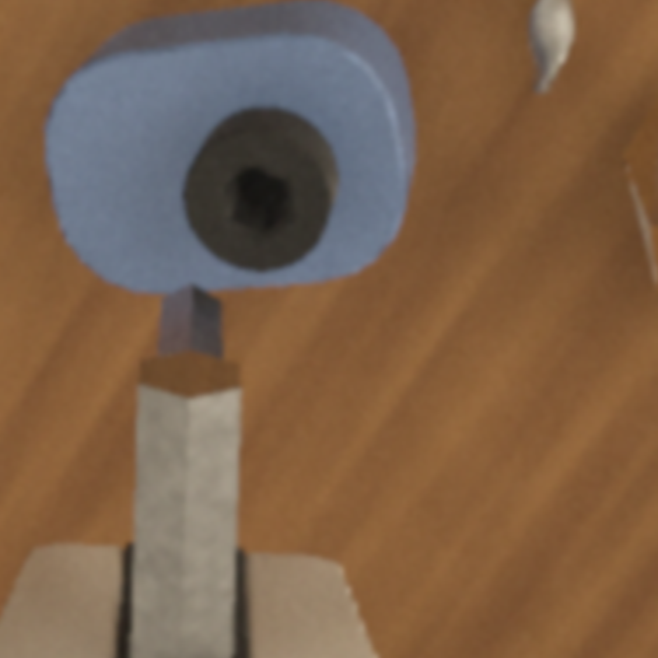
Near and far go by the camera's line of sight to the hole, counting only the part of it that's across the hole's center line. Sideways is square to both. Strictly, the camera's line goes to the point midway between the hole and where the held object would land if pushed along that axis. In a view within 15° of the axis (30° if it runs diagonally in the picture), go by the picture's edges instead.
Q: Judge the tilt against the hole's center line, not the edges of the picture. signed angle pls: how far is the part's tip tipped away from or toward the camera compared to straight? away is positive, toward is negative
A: +5°
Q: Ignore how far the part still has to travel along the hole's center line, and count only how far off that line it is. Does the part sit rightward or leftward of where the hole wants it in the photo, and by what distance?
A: Leftward, 1.1 mm
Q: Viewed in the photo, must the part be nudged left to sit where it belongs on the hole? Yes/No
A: No
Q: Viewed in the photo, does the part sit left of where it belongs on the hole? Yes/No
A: Yes
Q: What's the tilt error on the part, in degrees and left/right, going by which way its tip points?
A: 9° left
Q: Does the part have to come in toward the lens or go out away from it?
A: in
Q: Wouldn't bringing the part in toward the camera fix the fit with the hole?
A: Yes
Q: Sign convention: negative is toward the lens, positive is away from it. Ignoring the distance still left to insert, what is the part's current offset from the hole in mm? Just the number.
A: 7.5
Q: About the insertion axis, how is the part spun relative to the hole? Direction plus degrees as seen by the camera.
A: CW 11°
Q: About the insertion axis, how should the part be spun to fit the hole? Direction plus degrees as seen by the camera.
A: CCW 11°
